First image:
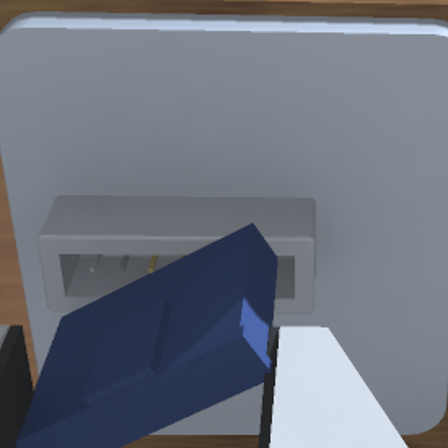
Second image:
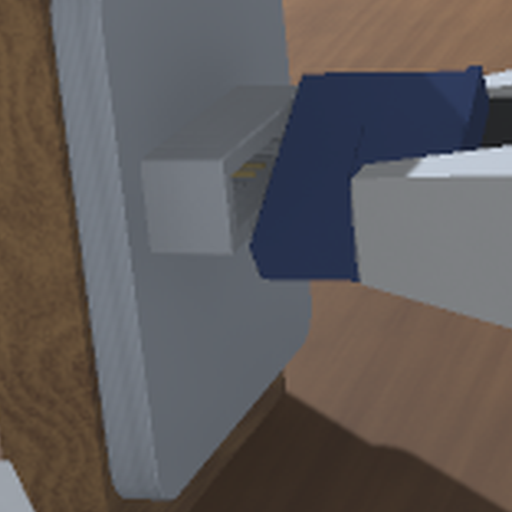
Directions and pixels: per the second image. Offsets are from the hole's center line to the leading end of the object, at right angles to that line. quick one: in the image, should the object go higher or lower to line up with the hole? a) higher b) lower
a
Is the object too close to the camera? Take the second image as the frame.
Yes.
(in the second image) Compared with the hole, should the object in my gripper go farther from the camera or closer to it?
It should go farther from the camera.
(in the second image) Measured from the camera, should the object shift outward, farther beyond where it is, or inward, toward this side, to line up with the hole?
Outward
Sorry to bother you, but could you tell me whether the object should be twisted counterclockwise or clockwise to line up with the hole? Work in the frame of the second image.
Clockwise
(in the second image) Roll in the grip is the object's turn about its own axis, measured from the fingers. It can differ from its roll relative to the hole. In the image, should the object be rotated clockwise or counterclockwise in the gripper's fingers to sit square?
clockwise
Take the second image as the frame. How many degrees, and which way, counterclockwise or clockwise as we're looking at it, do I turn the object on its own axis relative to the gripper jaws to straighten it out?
30.3 degrees clockwise
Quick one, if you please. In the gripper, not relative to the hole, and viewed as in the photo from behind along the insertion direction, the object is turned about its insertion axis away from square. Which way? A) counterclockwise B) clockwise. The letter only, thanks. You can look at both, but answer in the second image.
A
